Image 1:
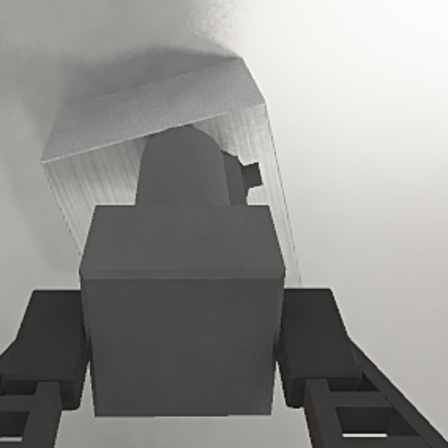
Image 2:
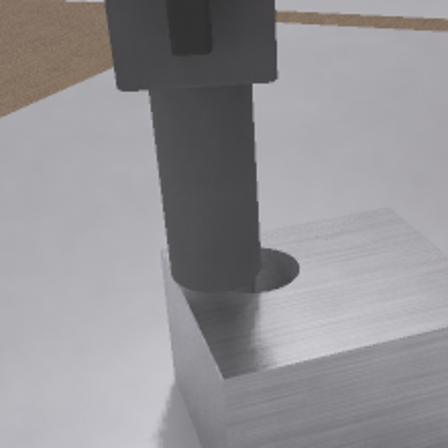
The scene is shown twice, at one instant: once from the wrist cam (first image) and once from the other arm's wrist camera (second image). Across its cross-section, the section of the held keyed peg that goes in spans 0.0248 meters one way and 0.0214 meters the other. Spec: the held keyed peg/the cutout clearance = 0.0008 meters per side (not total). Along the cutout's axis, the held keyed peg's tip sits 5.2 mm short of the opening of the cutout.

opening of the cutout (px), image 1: (207, 187)
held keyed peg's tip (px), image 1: (182, 165)
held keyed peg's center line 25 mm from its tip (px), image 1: (182, 212)
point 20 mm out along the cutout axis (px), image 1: (214, 224)
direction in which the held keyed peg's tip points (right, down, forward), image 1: [-0.02, -0.51, 0.86]
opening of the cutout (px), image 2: (253, 269)
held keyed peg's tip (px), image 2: (216, 267)
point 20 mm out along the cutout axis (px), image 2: (249, 195)
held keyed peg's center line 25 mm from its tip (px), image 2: (207, 171)
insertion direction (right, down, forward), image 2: [0.04, 0.89, 0.46]
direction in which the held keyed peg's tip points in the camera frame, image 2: [0.04, 0.86, 0.51]
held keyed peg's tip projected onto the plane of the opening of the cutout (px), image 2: (217, 286)
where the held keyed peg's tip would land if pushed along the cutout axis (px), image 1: (181, 157)
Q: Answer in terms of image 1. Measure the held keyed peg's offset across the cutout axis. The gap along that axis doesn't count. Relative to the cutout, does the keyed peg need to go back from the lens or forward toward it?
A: Back from the lens, 10 mm.
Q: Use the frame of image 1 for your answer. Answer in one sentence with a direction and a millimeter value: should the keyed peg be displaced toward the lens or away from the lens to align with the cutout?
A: It should be displaced 10 mm away from the lens.
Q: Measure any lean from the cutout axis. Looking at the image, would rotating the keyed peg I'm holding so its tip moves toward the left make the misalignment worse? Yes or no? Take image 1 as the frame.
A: No
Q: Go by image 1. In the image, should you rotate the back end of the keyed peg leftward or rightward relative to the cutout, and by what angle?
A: Rightward, 3.0°
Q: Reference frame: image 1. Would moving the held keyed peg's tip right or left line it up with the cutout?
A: right
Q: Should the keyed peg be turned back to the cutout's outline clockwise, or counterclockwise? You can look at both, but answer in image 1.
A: counterclockwise
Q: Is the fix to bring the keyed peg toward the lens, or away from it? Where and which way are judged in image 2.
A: Away from the lens, 7 mm.
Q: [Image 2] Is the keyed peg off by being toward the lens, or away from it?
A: Toward the lens, 7 mm.
